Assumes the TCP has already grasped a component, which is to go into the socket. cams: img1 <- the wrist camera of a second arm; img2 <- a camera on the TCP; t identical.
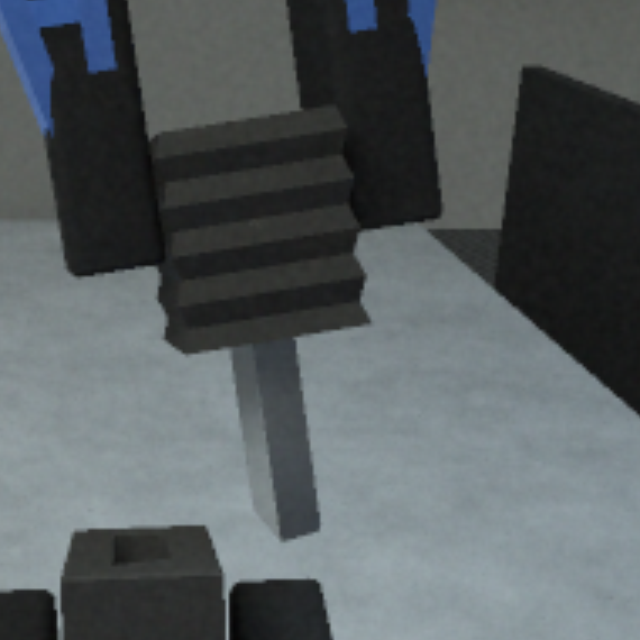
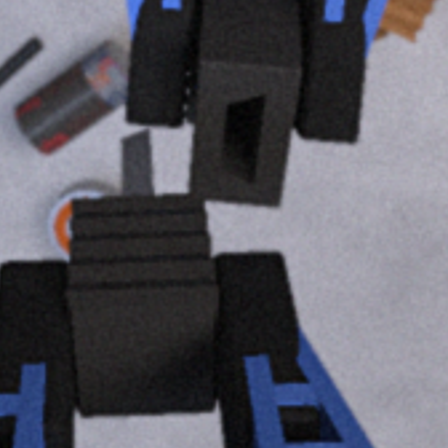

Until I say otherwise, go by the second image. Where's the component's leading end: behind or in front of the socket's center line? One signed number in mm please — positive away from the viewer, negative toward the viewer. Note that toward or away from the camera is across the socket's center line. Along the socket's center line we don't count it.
+6.6

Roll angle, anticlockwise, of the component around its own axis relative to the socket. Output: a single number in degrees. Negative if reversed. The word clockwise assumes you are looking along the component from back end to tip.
+5

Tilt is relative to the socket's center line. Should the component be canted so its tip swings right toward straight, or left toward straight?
Right

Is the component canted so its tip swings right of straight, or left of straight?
Left

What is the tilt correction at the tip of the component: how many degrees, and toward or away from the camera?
4° toward the camera

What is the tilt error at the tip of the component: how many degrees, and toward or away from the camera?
4° away from the camera
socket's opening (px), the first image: [140, 548]
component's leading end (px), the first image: [287, 523]
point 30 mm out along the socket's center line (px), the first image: [127, 242]
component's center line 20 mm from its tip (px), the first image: [260, 332]
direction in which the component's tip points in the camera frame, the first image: [0.16, 0.97, 0.16]
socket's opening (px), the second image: [241, 139]
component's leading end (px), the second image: [136, 167]
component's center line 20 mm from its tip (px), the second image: [140, 252]
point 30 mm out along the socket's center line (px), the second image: [238, 283]
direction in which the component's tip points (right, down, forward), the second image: [0.00, -0.51, 0.86]
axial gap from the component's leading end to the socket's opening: 0.8 mm
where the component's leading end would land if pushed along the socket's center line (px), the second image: [137, 164]
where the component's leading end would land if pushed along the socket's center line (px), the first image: [288, 530]

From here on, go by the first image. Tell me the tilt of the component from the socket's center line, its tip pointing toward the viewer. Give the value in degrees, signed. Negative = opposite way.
-4

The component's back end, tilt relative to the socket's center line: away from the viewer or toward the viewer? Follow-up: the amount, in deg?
toward, 4°
